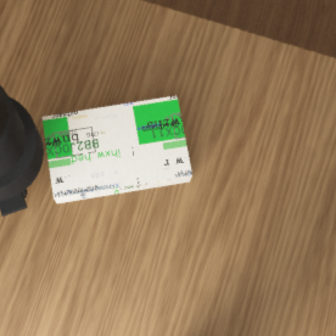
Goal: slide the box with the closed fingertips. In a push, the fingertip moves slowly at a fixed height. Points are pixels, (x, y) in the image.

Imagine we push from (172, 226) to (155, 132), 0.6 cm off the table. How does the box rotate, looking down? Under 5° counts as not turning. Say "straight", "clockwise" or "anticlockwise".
anticlockwise

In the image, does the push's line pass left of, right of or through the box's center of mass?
Right of it

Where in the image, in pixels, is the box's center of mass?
(116, 149)

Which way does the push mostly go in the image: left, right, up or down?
up
